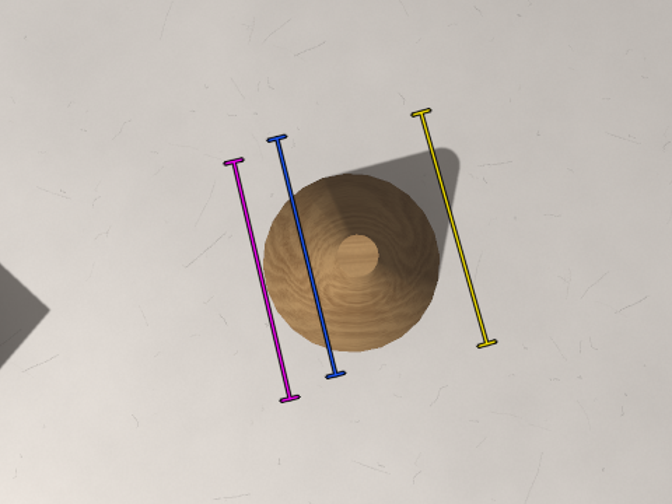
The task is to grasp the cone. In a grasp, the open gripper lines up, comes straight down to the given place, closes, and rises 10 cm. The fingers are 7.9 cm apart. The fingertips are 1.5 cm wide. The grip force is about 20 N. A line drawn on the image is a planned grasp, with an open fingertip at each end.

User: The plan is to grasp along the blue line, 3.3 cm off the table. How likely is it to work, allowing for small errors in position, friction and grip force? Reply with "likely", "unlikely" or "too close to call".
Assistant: unlikely
